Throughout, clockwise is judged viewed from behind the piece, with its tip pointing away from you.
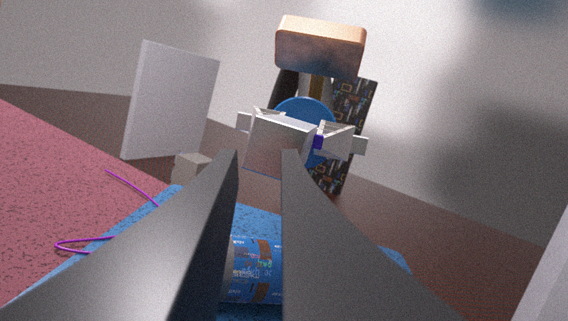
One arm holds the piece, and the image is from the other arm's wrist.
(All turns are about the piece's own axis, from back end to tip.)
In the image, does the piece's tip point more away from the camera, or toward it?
toward

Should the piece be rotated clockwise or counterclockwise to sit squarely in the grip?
clockwise

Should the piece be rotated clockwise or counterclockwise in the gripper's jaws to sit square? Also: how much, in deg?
6° clockwise
